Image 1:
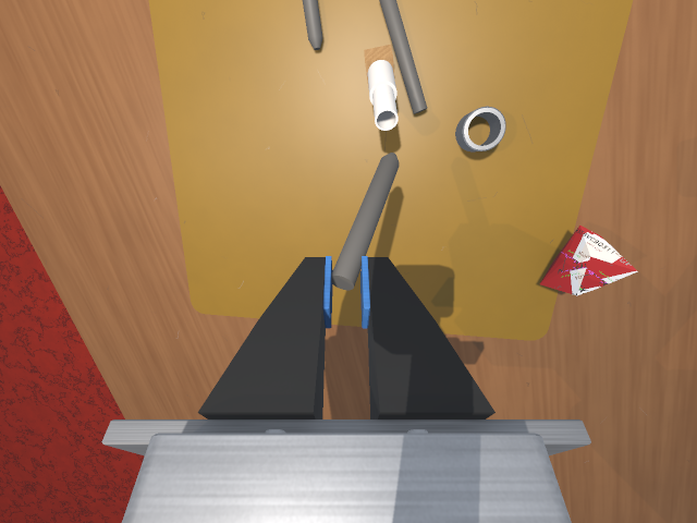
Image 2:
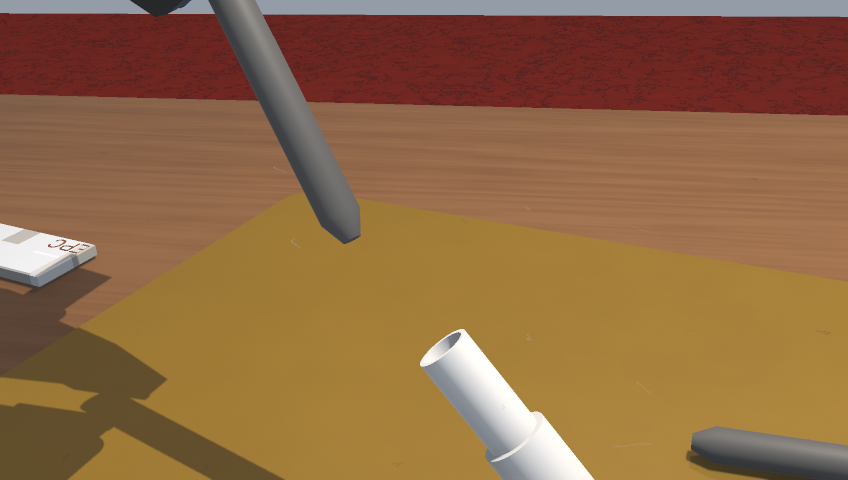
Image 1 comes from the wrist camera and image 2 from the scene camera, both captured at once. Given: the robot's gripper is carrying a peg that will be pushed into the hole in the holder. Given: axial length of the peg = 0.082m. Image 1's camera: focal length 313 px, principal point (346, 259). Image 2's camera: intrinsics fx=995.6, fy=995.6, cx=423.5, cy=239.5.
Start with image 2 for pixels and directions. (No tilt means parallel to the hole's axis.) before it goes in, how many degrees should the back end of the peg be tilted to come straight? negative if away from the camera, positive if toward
+15°

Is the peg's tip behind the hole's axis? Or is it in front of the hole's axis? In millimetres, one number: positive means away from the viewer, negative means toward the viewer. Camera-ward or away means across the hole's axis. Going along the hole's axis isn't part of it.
0

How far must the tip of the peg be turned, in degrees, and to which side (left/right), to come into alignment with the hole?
12 degrees, right

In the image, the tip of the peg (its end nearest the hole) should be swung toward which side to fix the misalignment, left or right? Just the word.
right

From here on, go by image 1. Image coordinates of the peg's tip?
(392, 156)

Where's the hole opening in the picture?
(386, 120)

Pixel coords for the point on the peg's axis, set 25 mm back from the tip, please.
(380, 187)

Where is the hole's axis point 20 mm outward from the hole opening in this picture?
(389, 139)

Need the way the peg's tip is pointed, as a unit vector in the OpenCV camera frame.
[0.32, -0.79, 0.53]

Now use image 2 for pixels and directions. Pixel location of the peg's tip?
(352, 239)

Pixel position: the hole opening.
(442, 347)

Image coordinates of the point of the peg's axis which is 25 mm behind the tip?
(306, 148)

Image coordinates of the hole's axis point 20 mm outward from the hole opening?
(391, 284)

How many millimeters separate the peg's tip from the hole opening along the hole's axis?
35 mm

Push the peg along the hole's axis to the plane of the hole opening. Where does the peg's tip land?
(440, 349)

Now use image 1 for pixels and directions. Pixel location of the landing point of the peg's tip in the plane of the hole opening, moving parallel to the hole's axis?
(387, 120)
